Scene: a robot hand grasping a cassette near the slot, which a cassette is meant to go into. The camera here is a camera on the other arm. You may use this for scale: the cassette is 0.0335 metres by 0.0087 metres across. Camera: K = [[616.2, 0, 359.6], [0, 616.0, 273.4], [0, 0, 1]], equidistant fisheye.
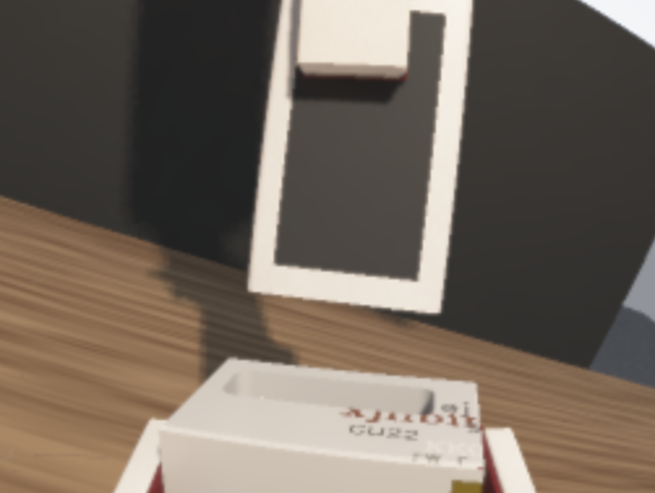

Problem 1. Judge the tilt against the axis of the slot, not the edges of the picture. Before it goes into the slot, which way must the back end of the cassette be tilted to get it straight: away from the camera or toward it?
The back end must be tilted 7° toward the camera.
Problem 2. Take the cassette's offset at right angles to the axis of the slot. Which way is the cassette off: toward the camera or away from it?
Away from the camera, 6.5 mm.
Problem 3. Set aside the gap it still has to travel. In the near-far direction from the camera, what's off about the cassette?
It's too far from the camera.
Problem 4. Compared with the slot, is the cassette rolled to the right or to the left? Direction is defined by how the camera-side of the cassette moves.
Right
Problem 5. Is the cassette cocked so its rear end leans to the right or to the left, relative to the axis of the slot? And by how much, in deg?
Right, 4 degrees
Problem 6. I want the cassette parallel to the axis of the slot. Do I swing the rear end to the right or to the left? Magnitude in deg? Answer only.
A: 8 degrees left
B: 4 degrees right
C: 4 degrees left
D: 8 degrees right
C
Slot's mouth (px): (329, 391)
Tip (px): (344, 299)
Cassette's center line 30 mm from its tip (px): (362, 129)
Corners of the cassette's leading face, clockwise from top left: (245, 290), (257, 285), (437, 307), (440, 314)
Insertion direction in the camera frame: [-0.05, 0.98, 0.22]
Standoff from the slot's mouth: 15.0 mm
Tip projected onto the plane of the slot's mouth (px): (340, 378)
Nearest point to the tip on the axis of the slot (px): (332, 309)
